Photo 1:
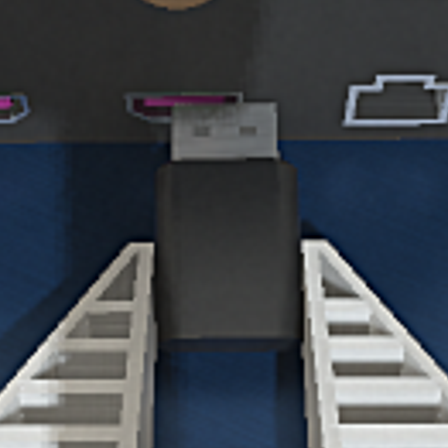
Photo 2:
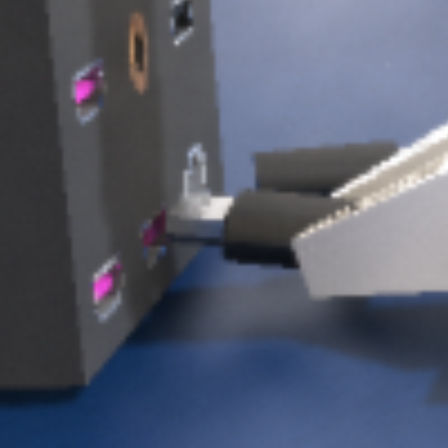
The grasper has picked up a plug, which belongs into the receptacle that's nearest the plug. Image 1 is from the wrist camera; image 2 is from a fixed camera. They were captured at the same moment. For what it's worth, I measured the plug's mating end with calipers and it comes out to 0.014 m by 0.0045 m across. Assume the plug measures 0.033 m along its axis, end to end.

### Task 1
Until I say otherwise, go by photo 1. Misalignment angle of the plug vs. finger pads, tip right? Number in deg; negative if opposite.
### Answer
-1
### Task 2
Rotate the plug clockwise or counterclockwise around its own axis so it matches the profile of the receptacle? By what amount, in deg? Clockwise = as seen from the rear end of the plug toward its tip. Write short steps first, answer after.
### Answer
Across its tip, its midline runs from [173, 111] to [275, 109]
Matched to the receptacle, that would run from [173, 111] to [275, 109]
So it's rolled about 0°
So: 0 degrees
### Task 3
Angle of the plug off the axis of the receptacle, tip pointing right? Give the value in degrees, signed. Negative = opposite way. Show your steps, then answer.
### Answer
Tip at [224, 110]
30 mm back along its center line: [229, 320]
If it were straight, that would be at [225, 309]
The difference has a component of 4.2 px right
At about 7.91 px/mm, that's 4.2 / 7.91 = 0.5 mm
Its rear end leans asin(0.5 / 30) = 1° that way, so its tip points left
So: -1
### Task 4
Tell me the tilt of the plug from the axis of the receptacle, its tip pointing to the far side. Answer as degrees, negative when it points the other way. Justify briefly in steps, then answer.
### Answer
Tip at [224, 110]
30 mm back along its center line: [229, 320]
If it were straight, that would be at [225, 309]
The difference has a component of 13.1 px to the far side
At about 3.17 px/mm, that's 13.1 / 3.17 = 4.1 mm
Its rear end leans asin(4.1 / 30) = 8° that way, so its tip points to the near side
So: -8
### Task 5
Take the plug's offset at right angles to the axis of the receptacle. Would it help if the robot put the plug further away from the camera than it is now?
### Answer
Yes
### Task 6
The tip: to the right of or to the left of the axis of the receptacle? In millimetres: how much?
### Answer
5.6 mm right
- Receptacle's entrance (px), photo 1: [184, 107]
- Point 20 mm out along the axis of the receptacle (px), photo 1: [182, 232]
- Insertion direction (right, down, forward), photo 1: [0.00, -0.87, 0.49]
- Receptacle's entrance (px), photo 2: [155, 237]
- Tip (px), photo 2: [173, 218]
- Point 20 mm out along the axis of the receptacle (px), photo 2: [289, 232]
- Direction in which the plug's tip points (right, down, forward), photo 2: [-0.98, -0.12, 0.17]
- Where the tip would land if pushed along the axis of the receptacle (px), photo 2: [162, 219]
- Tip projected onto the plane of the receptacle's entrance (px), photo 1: [224, 100]
